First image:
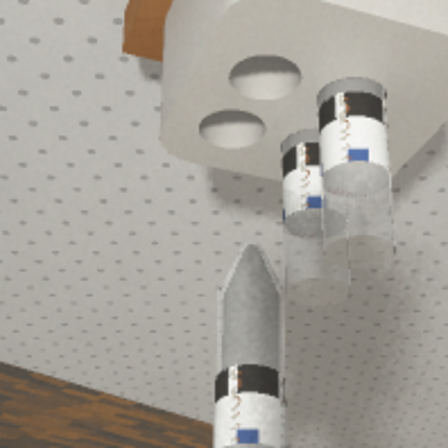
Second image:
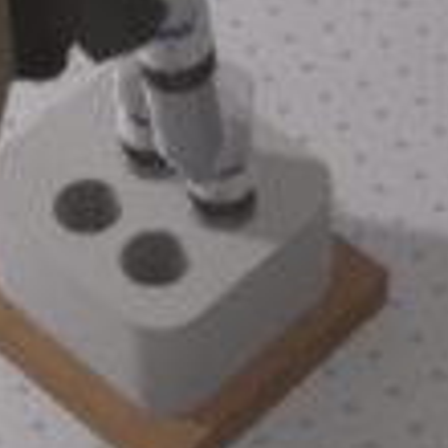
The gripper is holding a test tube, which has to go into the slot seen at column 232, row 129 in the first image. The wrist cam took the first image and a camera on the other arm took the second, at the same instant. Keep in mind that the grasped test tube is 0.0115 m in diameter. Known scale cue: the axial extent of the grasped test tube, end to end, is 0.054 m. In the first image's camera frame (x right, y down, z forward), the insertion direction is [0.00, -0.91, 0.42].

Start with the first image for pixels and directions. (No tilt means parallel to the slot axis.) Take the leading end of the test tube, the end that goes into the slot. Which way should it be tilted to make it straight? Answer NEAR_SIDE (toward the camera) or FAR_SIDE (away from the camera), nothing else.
NEAR_SIDE
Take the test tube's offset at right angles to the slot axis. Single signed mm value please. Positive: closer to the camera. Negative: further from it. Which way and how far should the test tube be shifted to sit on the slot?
7.7
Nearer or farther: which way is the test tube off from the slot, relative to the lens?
Farther
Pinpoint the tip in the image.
(252, 244)
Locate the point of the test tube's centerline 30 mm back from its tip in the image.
(250, 396)
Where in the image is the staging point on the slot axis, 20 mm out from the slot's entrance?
(231, 226)
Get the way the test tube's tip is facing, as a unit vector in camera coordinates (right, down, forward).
[0.01, -0.86, 0.51]
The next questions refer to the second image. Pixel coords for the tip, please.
(203, 183)
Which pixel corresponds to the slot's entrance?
(155, 258)
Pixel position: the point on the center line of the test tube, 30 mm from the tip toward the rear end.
(176, 51)
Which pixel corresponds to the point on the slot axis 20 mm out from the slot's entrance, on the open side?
(149, 183)
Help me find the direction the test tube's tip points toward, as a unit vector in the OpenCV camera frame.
[0.06, 0.78, 0.62]
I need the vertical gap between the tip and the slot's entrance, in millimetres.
19.5 mm
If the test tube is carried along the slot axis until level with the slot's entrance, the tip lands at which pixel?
(206, 256)
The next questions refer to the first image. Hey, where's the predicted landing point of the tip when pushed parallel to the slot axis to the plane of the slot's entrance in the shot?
(251, 152)
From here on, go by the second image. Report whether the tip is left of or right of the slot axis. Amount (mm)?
Right, 8.5 mm
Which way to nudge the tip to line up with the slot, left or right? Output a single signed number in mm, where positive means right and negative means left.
-8.5
